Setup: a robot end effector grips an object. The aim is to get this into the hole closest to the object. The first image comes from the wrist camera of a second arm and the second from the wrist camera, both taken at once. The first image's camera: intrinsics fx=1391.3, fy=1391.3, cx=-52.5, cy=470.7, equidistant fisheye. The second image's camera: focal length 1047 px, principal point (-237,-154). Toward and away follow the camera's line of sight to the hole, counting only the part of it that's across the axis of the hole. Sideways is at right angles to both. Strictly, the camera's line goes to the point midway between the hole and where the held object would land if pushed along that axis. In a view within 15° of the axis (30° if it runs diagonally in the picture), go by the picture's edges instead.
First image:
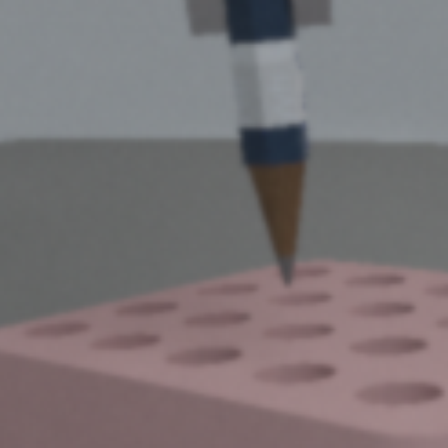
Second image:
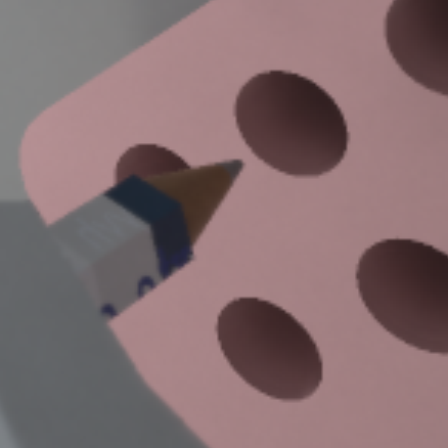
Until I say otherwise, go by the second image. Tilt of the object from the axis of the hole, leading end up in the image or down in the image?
Down
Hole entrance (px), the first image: (295,373)
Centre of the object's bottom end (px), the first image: (288,285)
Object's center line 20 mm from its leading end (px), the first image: (276,158)
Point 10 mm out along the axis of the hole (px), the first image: (290,311)
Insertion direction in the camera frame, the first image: [0.13, 0.95, 0.28]
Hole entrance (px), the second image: (289,123)
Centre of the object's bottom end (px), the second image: (239,163)
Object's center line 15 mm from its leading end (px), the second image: (170,209)
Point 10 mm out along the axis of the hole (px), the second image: (254,151)
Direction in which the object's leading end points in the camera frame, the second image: [0.77, -0.14, 0.62]
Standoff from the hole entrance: 14.2 mm
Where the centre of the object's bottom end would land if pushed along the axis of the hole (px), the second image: (289,123)
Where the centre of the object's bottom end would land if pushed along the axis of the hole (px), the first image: (294,373)
